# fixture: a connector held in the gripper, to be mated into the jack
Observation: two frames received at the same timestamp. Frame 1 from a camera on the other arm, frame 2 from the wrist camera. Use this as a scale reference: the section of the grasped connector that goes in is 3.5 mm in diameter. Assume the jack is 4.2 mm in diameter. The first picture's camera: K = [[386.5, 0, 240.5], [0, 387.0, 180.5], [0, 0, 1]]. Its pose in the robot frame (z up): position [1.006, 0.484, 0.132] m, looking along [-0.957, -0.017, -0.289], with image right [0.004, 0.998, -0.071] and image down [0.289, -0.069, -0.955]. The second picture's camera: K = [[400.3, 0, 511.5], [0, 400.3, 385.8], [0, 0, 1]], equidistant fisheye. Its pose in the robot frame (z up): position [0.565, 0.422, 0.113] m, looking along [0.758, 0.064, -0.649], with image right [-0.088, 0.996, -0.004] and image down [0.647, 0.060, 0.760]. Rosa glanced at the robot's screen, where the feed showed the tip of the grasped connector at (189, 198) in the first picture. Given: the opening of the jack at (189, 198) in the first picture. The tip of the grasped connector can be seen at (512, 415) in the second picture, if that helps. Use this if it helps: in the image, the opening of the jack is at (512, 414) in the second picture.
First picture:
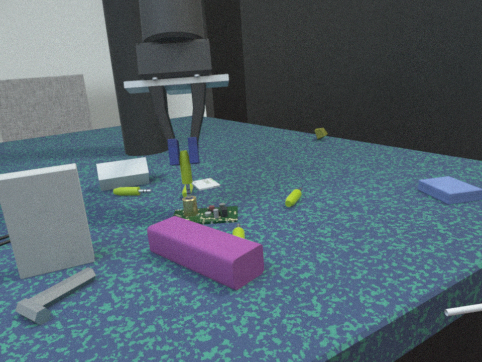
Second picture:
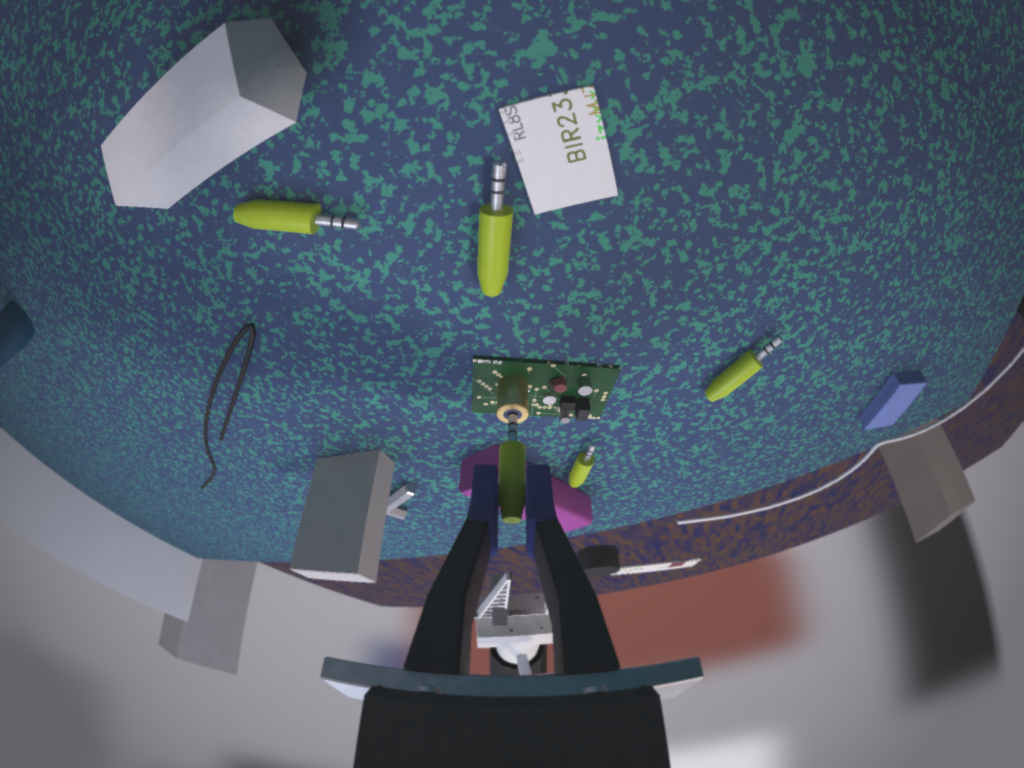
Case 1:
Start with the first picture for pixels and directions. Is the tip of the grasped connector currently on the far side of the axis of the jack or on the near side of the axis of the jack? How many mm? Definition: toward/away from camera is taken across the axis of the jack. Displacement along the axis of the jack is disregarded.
0 mm
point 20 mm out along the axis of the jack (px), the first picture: (186, 176)
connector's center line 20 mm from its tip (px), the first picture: (186, 176)
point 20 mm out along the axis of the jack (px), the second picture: (512, 461)
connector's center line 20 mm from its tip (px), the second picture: (512, 461)
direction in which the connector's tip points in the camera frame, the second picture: [0.01, -0.76, 0.65]
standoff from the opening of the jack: 0 mm
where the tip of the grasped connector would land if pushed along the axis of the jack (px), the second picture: (512, 415)
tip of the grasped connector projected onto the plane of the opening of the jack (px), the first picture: (189, 198)
